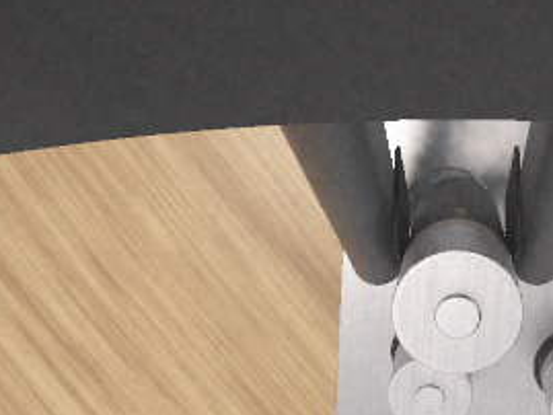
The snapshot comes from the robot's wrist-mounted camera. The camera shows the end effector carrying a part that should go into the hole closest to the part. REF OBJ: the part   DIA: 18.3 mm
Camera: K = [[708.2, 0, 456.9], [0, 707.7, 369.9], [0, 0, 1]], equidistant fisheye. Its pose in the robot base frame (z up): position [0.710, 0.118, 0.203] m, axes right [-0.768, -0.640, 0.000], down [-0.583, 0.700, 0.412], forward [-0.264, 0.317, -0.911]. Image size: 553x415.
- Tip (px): [457, 216]
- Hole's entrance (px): [447, 211]
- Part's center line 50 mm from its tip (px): [457, 282]
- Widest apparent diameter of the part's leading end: 81 px
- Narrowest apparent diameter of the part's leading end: 78 px
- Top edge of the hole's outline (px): [447, 170]
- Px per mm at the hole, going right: 4.3
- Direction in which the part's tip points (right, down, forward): [0.00, -0.41, 0.91]
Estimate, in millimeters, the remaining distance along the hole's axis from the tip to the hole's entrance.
Unclear from nearly end-on: probably 0 to 8 mm. A look from the side would help.
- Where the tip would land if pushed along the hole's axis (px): [457, 212]
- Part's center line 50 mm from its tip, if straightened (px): [457, 282]
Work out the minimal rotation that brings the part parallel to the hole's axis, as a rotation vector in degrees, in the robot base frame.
[0, 0, 0]
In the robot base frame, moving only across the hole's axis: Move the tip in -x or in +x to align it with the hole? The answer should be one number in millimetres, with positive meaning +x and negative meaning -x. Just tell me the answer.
1.8
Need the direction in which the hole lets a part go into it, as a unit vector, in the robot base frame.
[0.00, 0.00, -1.00]
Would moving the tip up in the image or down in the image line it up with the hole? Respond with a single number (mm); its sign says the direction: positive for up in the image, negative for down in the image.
0.3
